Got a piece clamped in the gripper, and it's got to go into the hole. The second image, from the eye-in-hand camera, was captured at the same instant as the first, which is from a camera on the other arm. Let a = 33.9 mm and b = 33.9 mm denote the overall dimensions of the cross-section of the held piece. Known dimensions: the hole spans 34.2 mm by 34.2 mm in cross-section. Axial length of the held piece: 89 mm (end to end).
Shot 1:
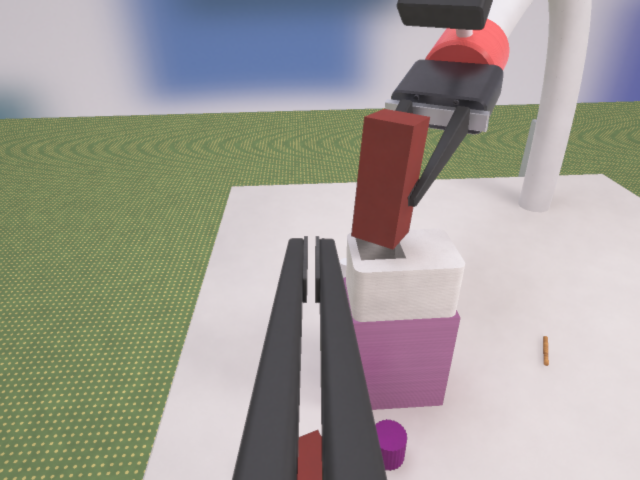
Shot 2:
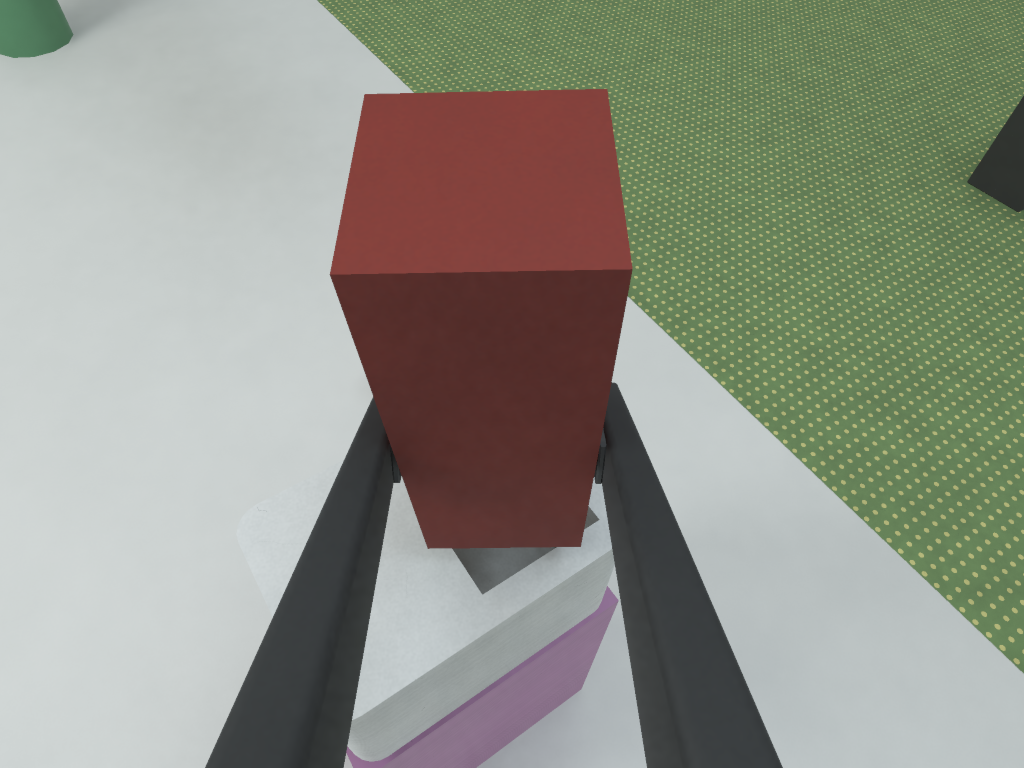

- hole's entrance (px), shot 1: (379, 247)
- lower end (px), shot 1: (380, 234)
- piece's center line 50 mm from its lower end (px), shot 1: (389, 171)
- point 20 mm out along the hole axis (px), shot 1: (381, 224)
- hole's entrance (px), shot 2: (503, 501)
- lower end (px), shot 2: (504, 478)
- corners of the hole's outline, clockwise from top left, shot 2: (409, 484), (521, 423), (599, 519), (482, 594)
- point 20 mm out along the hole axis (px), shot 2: (504, 459)
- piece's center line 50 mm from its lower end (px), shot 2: (495, 352)
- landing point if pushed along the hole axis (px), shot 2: (503, 501)
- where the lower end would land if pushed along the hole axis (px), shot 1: (379, 247)
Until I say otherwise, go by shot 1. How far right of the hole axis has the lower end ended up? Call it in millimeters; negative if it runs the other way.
0
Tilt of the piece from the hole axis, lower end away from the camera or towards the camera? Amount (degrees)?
towards, 3 deg
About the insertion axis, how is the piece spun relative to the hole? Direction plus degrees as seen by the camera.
CW 34°
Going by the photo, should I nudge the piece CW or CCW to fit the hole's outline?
Nudge it 34° CCW.
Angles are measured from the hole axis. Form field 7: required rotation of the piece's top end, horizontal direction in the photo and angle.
Left, 4°
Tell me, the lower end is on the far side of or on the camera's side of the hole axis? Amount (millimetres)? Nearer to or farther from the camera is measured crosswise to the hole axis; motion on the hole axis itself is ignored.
0 mm
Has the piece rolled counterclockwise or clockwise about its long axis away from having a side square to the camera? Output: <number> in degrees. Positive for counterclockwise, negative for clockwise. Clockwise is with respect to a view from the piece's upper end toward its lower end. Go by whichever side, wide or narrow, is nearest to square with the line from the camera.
-19
